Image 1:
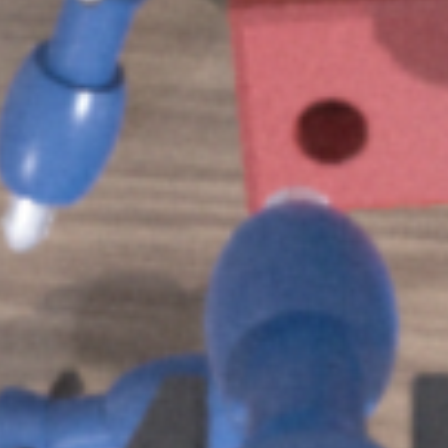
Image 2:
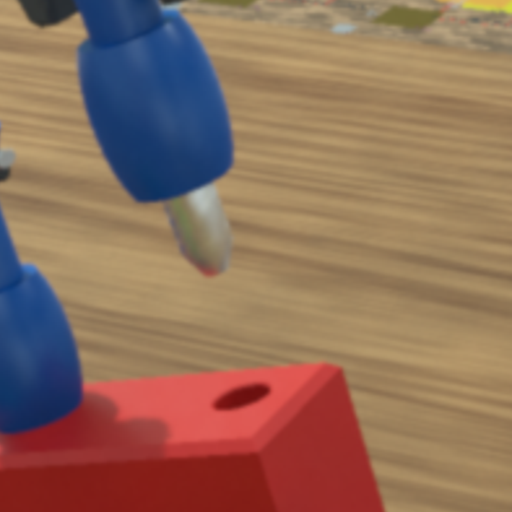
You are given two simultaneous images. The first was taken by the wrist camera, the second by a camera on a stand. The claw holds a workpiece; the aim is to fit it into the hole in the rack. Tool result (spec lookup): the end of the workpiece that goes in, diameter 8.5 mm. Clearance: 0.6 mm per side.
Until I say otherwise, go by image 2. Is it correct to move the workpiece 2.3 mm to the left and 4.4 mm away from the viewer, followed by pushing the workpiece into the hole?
No. Swing the workpiece's back end 2° to the right, pivoting on its tip. Then make that move, and slide it straight in.
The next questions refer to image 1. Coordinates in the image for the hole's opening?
(331, 133)
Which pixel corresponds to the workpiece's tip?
(295, 202)
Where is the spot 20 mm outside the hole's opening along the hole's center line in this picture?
(333, 207)
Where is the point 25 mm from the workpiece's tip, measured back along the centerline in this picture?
(301, 308)
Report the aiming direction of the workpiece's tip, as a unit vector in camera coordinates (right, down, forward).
[-0.02, -0.53, 0.85]
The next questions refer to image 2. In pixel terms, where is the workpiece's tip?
(216, 271)
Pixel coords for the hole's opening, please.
(241, 396)
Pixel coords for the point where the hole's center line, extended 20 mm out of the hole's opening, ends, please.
(204, 281)
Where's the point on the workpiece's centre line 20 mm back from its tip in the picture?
(172, 151)
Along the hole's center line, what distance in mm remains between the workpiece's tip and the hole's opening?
22.4 mm
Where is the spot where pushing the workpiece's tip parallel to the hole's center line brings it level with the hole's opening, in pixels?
(258, 400)
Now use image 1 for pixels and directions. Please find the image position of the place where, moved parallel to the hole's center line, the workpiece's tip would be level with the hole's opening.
(295, 119)
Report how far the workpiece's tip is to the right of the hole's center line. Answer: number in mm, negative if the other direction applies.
-4.5
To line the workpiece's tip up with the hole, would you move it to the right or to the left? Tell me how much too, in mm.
4.5 mm right
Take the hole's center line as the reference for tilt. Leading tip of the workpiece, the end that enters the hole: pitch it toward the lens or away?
Toward the lens
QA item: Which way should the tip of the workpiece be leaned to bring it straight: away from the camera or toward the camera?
The tip should be leaned 2° toward the camera.
